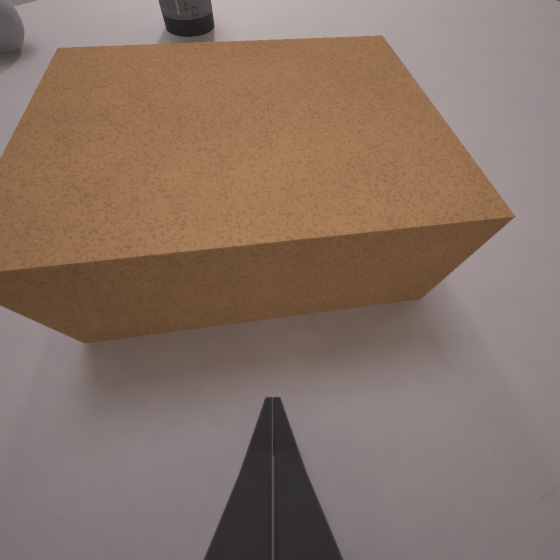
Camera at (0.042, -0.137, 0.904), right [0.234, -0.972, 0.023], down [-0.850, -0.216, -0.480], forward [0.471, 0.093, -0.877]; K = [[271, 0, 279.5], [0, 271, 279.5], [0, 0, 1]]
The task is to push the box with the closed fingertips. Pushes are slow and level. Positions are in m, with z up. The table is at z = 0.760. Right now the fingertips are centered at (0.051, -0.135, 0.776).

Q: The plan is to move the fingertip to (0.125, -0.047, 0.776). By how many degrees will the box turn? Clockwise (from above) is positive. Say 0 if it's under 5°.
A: 27
